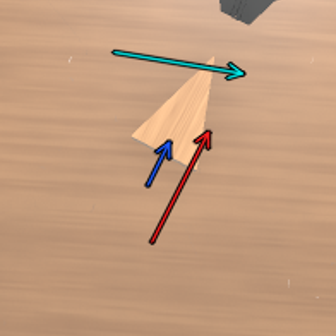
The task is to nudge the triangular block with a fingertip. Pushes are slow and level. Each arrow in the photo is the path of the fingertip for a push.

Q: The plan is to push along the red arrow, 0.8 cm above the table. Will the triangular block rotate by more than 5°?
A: Yes
